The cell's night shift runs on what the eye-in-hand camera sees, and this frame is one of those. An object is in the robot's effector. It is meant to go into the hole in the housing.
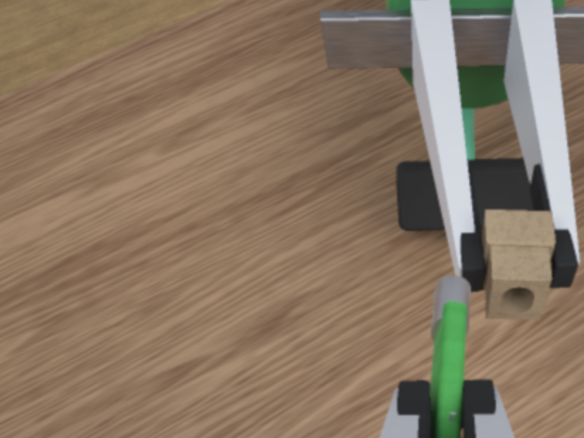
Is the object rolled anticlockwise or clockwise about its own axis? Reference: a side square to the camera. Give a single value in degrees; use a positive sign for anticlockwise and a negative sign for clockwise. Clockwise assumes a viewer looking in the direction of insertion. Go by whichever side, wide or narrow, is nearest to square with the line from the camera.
-9.7
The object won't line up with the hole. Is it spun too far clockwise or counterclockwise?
It's spun 10.0° too far clockwise.
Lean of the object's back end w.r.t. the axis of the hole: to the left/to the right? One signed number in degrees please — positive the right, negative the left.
-1.7
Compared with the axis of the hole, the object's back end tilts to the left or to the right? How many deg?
Left, 1.7°
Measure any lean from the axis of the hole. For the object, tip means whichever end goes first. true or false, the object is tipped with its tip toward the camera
false
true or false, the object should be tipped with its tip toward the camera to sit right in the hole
true
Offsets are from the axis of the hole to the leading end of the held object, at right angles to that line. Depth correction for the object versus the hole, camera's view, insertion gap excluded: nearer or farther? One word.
farther
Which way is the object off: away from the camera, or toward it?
toward
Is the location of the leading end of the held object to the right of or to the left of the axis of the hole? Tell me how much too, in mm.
Left, 17 mm
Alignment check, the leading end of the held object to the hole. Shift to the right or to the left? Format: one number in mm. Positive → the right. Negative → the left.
17
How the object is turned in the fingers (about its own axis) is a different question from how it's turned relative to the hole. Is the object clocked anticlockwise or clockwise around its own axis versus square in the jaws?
Clockwise
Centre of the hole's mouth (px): [517, 300]
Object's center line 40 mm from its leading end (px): [443, 432]
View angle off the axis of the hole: 53.2°
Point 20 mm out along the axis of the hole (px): [520, 362]
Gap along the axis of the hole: 7 mm
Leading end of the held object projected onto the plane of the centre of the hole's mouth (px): [452, 267]
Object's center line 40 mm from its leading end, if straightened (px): [449, 436]
